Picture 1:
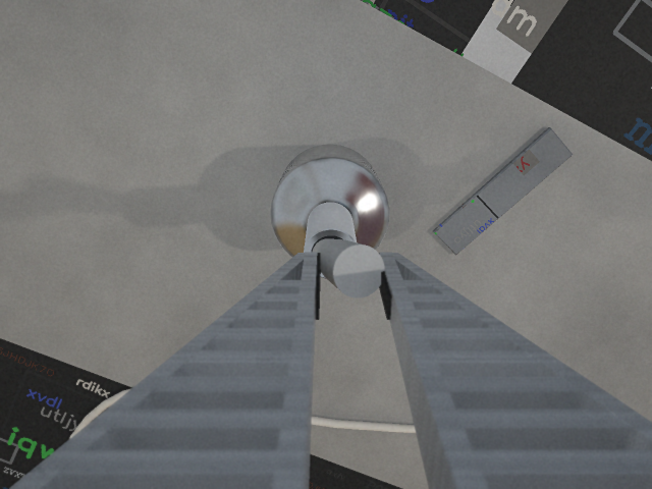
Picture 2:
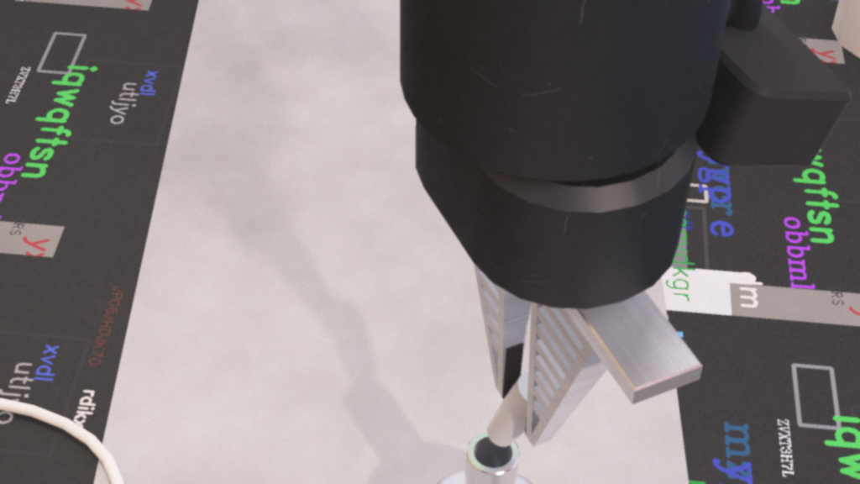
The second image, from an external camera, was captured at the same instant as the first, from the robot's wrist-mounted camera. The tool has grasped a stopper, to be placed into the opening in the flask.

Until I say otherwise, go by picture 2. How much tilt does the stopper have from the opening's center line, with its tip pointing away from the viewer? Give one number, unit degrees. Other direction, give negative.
6
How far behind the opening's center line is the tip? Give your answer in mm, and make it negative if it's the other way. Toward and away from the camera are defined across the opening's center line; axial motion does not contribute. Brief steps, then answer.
Picture 2: tip at (500, 433), opening at (493, 451)
Picture 1: tip at (327, 254), opening at (330, 254)
Let g be the gap along the axis, d the offset away from picture 2's camera, and s the offset to the right in picture 2
s ≈ 1.8 mm
In picture 2 it looks 5.9 mm out along the axis: 0.6 g + 0.8 d = 5.9
In picture 1 it looks 0.0 mm out along the axis: 0.38 g - 0.5 d - 0.78 s = 0.0
Solving: g = 6.7 mm, d = 2.3 mm
Final answer: 2.3
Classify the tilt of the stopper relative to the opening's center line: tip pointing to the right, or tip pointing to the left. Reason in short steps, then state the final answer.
Tip at (500, 433)
20 mm back along its center line: (525, 402)
If it were straight, that would be at (504, 393)
The difference has a component of 22.0 px to the right
At about 3.32 px/mm, that's 22.0 / 3.32 = 6.6 mm
Its rear end leans asin(6.6 / 20) = 19° that way, so its tip points to the left
Final answer: Left
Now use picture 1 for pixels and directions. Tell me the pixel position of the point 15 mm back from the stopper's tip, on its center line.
(342, 262)
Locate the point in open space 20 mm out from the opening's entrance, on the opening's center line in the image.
(331, 283)
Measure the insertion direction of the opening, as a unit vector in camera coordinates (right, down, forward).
[0.00, -0.34, 0.94]
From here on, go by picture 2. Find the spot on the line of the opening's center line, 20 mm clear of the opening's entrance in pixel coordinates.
(496, 412)
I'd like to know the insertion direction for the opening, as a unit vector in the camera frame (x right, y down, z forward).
[-0.02, 0.70, 0.71]
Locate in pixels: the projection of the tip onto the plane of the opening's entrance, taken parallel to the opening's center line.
(499, 446)
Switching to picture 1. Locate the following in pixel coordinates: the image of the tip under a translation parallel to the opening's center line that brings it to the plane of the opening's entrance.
(327, 246)
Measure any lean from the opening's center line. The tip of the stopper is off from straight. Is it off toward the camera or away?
away
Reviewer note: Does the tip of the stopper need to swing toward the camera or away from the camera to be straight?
The tip needs to swing 14° toward the camera.
